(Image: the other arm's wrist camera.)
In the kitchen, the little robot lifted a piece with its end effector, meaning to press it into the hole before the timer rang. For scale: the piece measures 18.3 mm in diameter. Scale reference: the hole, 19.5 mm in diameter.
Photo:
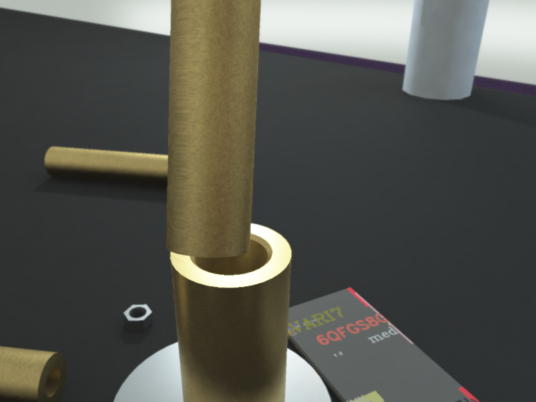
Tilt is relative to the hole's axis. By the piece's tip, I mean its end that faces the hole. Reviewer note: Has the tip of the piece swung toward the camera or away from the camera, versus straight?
The tip has swung 20° toward the camera.

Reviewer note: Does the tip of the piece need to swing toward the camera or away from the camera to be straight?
The tip needs to swing 20° away from the camera.

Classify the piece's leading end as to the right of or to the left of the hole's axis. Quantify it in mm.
5.4 mm left

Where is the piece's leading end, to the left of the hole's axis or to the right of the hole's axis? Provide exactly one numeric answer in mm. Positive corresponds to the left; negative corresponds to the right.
5.4

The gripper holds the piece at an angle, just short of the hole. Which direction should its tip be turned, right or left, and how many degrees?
Right, 4 degrees

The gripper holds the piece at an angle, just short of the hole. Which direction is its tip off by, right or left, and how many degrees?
Left, 4 degrees

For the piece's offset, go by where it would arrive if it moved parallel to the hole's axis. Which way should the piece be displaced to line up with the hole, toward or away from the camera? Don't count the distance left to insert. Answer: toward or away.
away

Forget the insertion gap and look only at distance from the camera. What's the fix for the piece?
Move it away from the camera.
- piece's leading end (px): (208, 247)
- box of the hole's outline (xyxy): [194, 232, 268, 272]
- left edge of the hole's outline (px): (193, 252)
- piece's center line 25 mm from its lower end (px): (212, 132)
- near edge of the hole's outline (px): (232, 272)
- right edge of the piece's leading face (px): (249, 249)
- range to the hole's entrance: 13.8 cm

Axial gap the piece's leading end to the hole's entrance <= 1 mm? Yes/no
no
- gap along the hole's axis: 12.6 mm
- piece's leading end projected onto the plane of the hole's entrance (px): (210, 294)
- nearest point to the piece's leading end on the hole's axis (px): (230, 209)
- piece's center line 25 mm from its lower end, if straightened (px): (203, 140)
